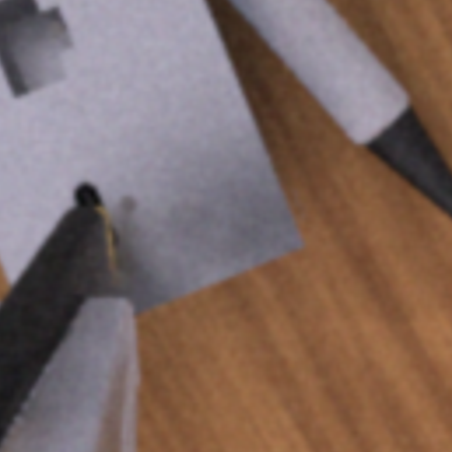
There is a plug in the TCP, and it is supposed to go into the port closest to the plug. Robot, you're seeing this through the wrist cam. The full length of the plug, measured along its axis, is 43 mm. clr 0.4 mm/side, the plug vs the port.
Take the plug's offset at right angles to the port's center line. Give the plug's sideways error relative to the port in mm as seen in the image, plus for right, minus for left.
+1 mm

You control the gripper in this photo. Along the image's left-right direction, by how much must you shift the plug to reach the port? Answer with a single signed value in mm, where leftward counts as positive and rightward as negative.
+1 mm

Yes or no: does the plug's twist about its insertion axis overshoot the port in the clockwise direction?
Yes

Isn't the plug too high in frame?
No

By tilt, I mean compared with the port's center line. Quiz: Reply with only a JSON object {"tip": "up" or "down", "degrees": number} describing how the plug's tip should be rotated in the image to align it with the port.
{"tip": "down", "degrees": 20}

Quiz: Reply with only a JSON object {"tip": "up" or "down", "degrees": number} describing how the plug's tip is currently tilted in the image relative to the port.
{"tip": "up", "degrees": 20}

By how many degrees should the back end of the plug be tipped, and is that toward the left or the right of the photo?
5°, toward the right.

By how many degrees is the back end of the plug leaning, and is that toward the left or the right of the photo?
5°, toward the left.
